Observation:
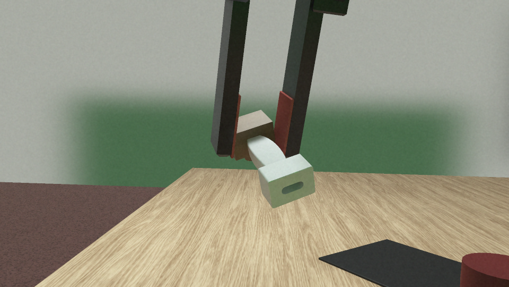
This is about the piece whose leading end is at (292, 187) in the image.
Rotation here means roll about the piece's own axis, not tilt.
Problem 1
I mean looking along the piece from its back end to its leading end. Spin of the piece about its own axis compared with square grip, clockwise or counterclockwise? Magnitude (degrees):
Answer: Clockwise, 19°
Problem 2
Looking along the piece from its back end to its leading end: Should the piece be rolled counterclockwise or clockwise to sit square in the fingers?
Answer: Counterclockwise
